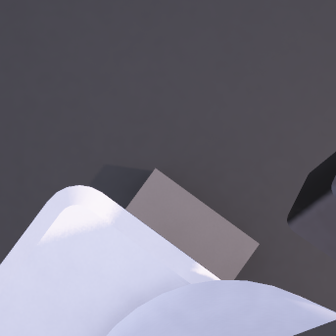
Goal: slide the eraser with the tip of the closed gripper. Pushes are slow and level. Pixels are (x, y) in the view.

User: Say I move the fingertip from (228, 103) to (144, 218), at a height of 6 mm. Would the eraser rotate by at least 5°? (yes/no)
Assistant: yes
